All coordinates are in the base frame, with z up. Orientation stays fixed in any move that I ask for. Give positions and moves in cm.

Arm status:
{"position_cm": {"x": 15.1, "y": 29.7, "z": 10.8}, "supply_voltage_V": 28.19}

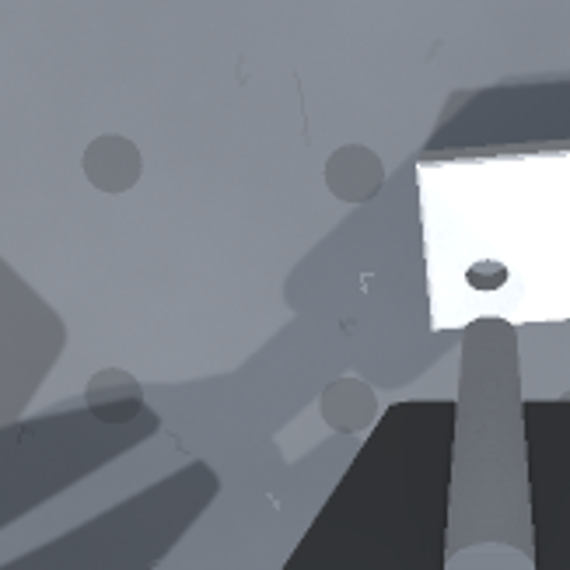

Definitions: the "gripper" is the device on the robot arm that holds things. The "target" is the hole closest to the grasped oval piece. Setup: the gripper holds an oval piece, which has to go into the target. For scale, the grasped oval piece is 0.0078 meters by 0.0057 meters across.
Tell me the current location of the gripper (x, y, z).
{"x": 15.1, "y": 29.7, "z": 10.8}
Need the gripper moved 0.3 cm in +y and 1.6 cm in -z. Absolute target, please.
{"x": 15.1, "y": 30.0, "z": 9.2}
